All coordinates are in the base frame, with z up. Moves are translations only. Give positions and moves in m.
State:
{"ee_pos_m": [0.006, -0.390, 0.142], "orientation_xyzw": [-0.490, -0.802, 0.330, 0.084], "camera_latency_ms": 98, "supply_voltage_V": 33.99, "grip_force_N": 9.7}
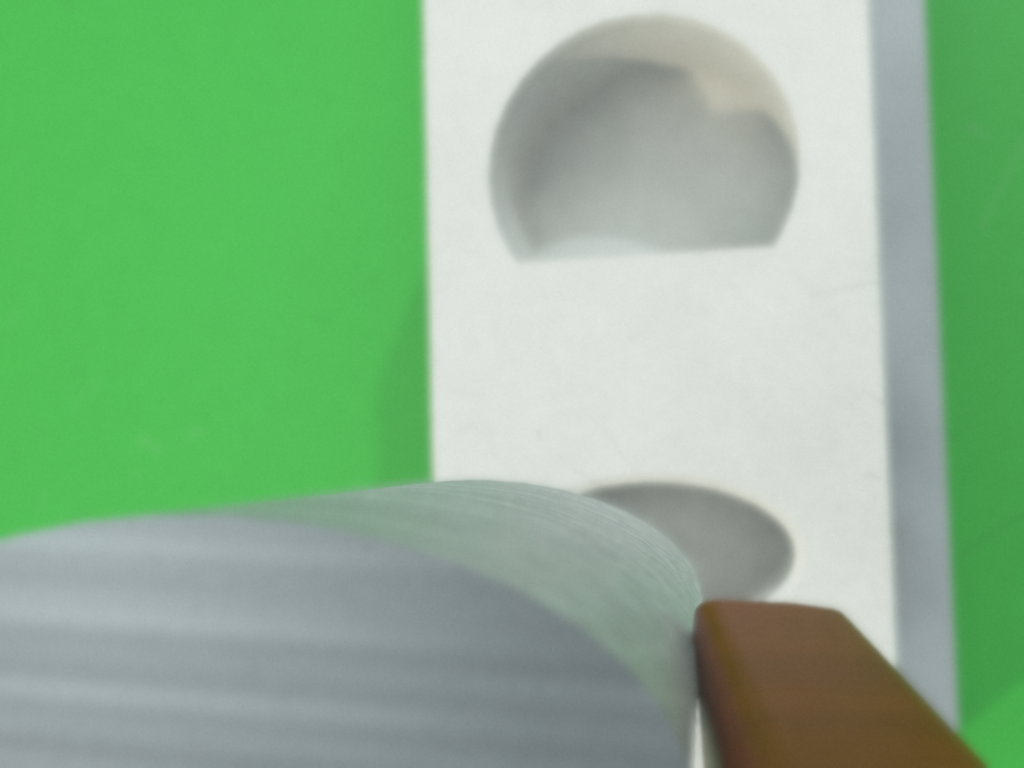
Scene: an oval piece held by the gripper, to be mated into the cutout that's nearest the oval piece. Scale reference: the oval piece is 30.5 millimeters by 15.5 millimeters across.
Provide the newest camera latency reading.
98 ms

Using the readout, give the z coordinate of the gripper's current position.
0.142 m
